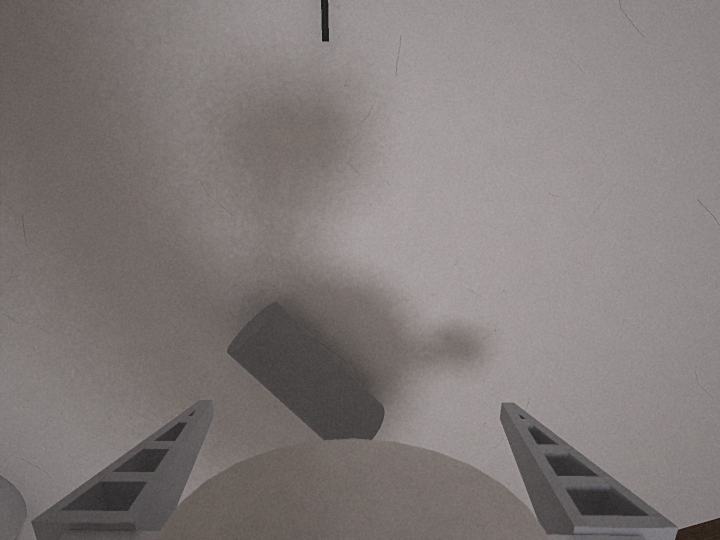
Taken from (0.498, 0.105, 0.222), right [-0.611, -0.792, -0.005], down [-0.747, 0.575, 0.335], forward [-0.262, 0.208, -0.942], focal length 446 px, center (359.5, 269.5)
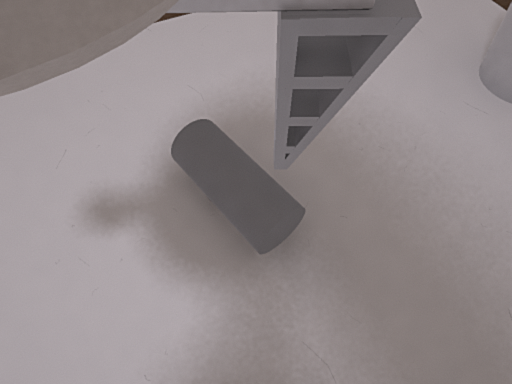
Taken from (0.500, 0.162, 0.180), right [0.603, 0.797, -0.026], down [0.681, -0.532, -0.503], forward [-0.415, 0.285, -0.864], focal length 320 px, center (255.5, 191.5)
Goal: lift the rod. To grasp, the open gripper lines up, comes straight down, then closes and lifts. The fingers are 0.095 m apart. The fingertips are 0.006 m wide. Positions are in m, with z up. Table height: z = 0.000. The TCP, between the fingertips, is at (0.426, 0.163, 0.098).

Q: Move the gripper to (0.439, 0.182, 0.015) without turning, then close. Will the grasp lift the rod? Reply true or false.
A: false

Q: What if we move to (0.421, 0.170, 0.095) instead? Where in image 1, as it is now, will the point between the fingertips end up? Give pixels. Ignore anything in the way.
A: (348, 421)
